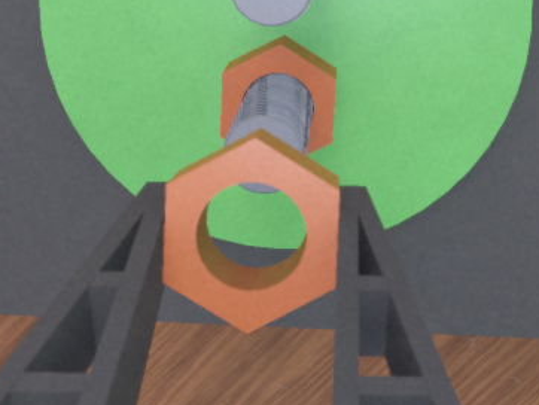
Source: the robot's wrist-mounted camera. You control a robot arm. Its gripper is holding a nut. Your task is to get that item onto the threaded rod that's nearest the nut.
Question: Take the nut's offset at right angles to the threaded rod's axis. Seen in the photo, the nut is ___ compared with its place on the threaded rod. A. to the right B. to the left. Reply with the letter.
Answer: A
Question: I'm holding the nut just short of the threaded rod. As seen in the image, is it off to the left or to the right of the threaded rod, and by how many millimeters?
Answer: To the right, 1.9 mm
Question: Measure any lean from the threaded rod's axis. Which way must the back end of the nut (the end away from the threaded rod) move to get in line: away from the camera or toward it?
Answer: Away from the camera
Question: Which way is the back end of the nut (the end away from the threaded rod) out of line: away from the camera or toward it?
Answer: Toward it
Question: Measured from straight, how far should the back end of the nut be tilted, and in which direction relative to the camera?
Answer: 8°, away from the camera
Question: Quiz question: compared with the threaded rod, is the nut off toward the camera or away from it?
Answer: Away from it
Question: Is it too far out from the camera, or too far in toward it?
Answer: Too far out from the camera, 1.5 mm.
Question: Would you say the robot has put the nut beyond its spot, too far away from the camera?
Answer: Yes
